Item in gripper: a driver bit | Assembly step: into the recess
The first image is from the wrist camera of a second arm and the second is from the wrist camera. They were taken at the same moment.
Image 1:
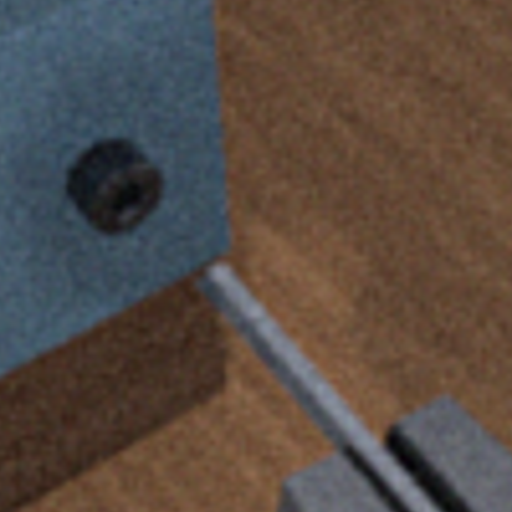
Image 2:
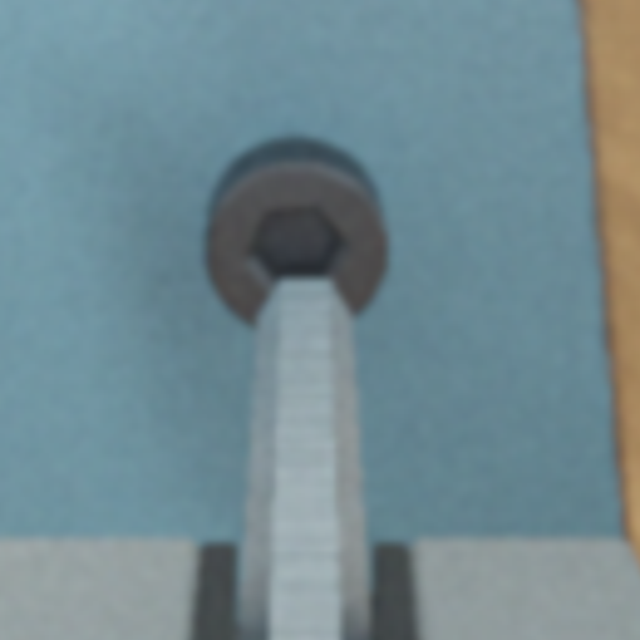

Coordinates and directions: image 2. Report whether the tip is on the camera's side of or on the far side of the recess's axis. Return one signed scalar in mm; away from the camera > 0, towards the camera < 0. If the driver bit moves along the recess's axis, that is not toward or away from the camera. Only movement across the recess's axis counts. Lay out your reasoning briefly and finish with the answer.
Image 2: tip at (304, 315), recess at (297, 253)
Image 1: tip at (212, 276), recess at (128, 201)
Let g be the gap along the axis, d the offset away from image 2's camera, and s the offset to the right in image 2
s ≈ 0.3 mm
In image 2 it looks 3.9 mm out along the axis: 0.31 g + 0.95 d = 3.9
In image 1 it looks 16.6 mm out along the axis: 0.79 g + 0.55 d + 0.27 s = 16.6
Solving: g = 23.4 mm, d = -3.5 mm
Final answer: -3.5
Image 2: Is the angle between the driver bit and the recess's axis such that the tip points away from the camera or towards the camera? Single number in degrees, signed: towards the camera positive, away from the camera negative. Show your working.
If it were straight, the driver bit would be seen about 20° from end-on
It's seen about 21° from end-on
Its rear end leans 21 - 20 = 1° away from the camera, so its tip points towards the camera
Final answer: 1
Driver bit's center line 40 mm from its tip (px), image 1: (369, 459)
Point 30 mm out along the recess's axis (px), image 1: (236, 319)
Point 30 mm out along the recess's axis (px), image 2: (306, 406)
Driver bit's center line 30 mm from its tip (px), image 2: (304, 534)
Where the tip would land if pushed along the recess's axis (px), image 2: (298, 209)
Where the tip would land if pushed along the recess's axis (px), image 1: (129, 185)
